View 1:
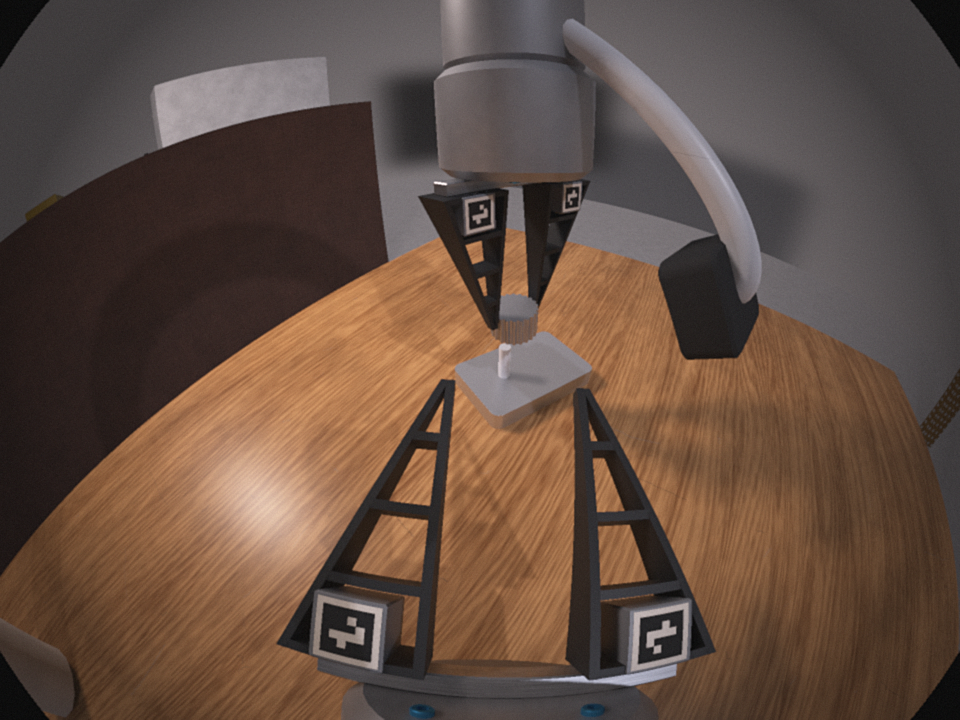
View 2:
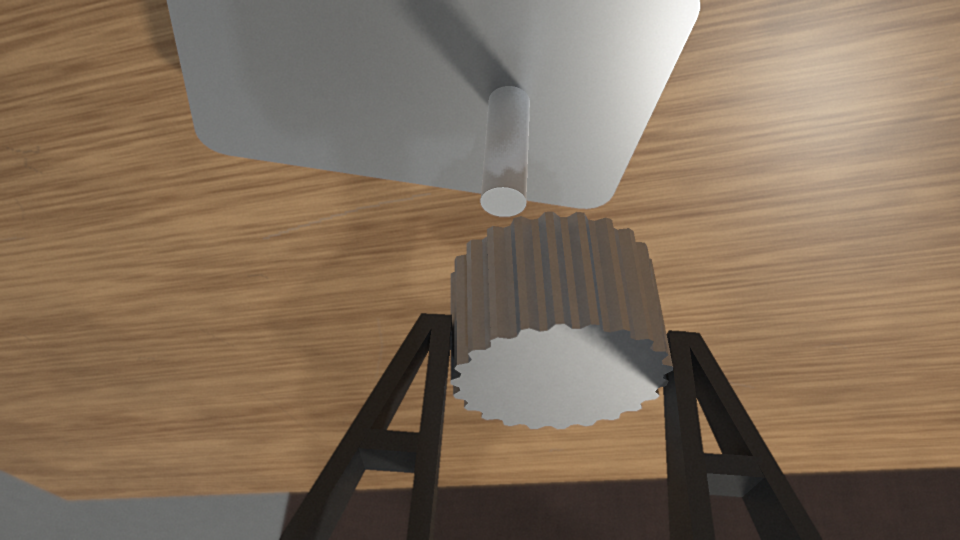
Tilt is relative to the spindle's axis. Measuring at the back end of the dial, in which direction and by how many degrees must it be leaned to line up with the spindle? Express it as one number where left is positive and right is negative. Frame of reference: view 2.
+5°
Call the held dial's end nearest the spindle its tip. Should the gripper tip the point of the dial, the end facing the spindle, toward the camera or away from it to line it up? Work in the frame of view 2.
Toward the camera
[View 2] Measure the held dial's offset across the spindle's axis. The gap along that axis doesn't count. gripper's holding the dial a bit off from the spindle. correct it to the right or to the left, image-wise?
to the left
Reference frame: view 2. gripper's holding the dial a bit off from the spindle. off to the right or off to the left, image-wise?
to the right
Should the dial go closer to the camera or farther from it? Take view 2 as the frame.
Farther
